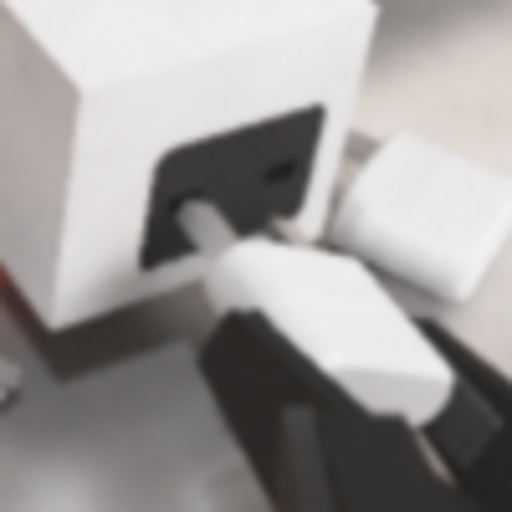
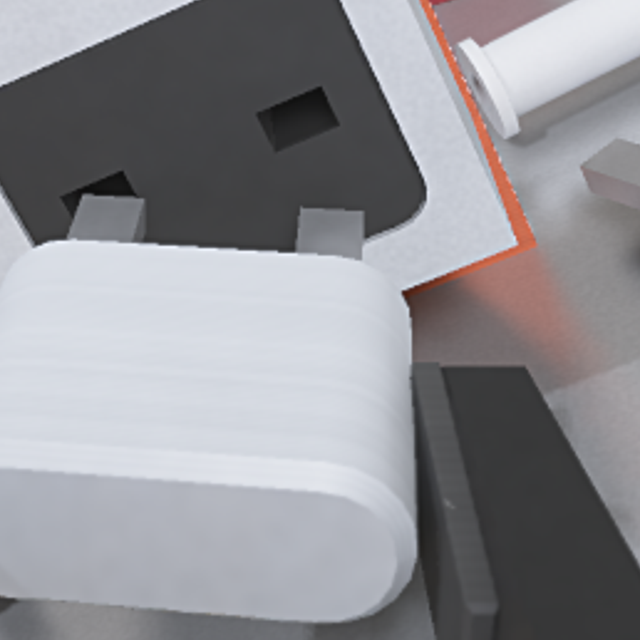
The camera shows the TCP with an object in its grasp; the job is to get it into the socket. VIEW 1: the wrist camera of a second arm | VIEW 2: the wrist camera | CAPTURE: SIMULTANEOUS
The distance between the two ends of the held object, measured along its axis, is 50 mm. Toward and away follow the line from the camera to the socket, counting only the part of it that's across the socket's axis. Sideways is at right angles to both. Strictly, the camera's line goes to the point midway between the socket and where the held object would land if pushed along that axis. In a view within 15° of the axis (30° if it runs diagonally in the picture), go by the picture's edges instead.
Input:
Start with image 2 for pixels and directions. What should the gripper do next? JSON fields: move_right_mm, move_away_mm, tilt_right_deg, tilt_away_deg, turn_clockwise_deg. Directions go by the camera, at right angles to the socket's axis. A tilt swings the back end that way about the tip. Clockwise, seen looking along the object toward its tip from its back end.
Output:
{"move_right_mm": -2.3, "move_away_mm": -5.1, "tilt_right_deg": 6, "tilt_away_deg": 0, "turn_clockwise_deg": -26}
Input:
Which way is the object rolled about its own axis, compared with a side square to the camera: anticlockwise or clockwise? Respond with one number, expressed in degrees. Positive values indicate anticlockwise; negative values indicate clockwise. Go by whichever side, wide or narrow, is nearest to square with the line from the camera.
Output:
9
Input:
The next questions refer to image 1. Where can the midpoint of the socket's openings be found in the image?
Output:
(232, 187)
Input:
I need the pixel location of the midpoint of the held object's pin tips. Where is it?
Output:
(235, 218)
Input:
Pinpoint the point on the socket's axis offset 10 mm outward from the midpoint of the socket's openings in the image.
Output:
(262, 220)
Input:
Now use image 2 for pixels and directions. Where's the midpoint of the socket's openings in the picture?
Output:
(198, 161)
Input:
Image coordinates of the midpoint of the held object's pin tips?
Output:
(222, 218)
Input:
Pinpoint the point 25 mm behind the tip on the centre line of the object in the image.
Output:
(195, 354)
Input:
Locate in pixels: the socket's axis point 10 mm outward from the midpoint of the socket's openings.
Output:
(198, 208)
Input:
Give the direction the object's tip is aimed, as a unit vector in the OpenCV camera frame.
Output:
[0.11, -0.38, 0.92]
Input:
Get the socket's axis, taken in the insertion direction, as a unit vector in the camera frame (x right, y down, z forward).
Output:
[0.01, -0.39, 0.92]
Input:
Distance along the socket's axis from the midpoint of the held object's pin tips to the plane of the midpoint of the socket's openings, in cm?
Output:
0.26 cm
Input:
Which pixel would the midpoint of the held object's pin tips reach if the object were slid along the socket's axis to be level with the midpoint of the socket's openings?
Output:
(221, 206)
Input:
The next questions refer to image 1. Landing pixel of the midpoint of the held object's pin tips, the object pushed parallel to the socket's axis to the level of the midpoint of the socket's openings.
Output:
(228, 209)
